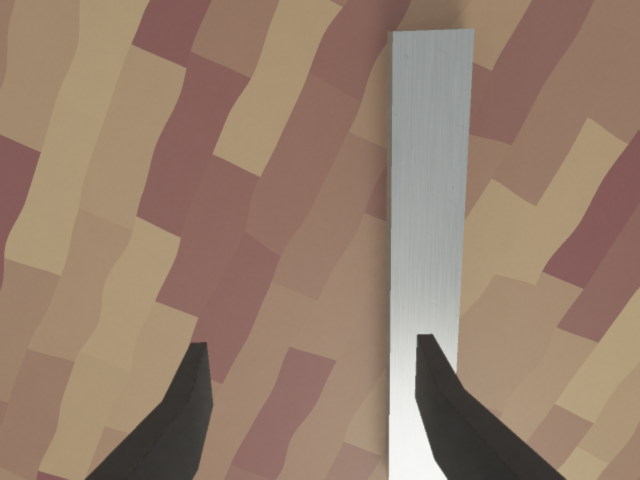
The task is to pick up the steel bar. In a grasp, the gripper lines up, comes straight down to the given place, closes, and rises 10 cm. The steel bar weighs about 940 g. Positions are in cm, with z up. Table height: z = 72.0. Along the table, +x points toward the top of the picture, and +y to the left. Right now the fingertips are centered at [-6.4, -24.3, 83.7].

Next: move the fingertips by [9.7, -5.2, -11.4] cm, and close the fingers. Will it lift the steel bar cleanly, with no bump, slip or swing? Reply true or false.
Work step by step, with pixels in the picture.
Open fingertips: [360, 23] and [501, 19]
Their height above the table: 0.3 cm
Way in: clear.
The fingers overlap it by 1.3 cm from their tips.
Width at the pads: 3.2 cm
Once gripped, the pads press on it head-on.
Weight: about 940 g
Center of mass: [422, 286], 11.5 cm horizontally from the middle of where it's gripped
That's more twist than the pads can resist.
Answer: false
